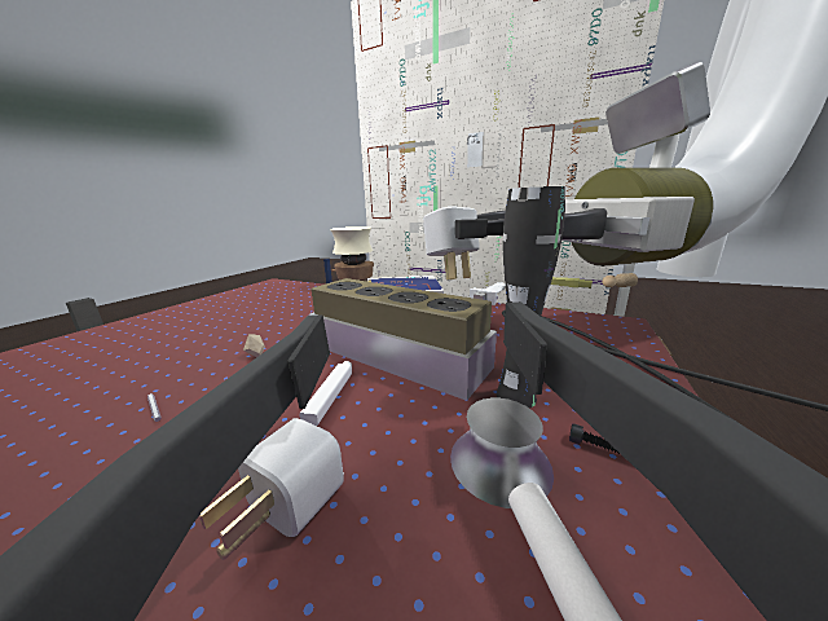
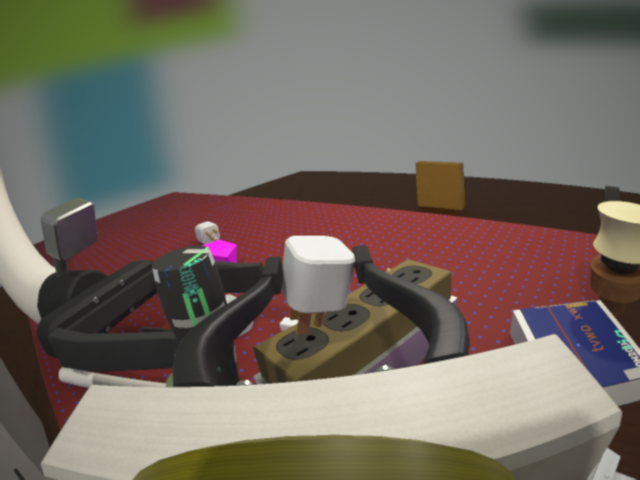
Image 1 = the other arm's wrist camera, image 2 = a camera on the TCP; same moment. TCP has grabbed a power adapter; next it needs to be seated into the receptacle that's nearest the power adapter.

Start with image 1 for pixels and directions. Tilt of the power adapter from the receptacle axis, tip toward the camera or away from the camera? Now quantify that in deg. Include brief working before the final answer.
If it were straight, the power adapter would be seen about 76° from end-on
It's seen about 91° from end-on
Its upper end leans 91 - 76 = 15° away from the camera, so its tip points toward the camera
So: 15° toward
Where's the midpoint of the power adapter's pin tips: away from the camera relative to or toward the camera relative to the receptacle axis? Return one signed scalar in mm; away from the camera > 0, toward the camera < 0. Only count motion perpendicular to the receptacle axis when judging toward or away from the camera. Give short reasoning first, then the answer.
Image 1: tip at (455, 279), receptacle at (449, 304)
Image 2: tip at (307, 325), receptacle at (302, 342)
Let g be the gap along the axis, d the offset away from image 1's camera, and s the offset to the right in image 1
s ≈ 3.8 mm
In image 1 it looks 17.2 mm out along the axis: 0.95 g + 0.32 d = 17.2
In image 2 it looks 4.6 mm across the axis (right is positive): 0.85 d - 0.53 s = 4.6
Solving: g = 15.5 mm, d = 7.8 mm
So: 7.8
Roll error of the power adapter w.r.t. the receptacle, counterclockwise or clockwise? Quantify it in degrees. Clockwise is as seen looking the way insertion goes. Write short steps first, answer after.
Across its tip, its midline runs from (447, 279) to (462, 278)
Matched to the receptacle, that would run from (450, 279) to (459, 279)
So it's rolled about 21° clockwise
So: 21° clockwise
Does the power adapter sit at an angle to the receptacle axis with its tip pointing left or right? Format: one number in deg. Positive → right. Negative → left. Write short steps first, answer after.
Tip at (455, 279)
30 mm back along its center line: (451, 235)
If it were straight, that would be at (455, 235)
The difference has a component of 4.6 px left
At about 1.5 px/mm, that's 4.6 / 1.5 = 3.1 mm
Its upper end leans asin(3.1 / 30) = 6° that way, so its tip points right
So: 6
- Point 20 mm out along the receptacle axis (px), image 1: (449, 275)
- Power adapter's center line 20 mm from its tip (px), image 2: (313, 293)
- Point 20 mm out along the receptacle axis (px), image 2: (296, 313)
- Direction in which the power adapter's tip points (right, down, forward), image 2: [-0.15, 0.92, 0.35]
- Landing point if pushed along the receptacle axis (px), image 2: (312, 348)
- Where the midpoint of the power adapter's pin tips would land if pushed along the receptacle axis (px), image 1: (454, 300)
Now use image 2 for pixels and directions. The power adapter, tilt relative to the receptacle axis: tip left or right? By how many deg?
16° left
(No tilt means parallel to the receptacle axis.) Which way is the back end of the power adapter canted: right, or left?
It's canted right.
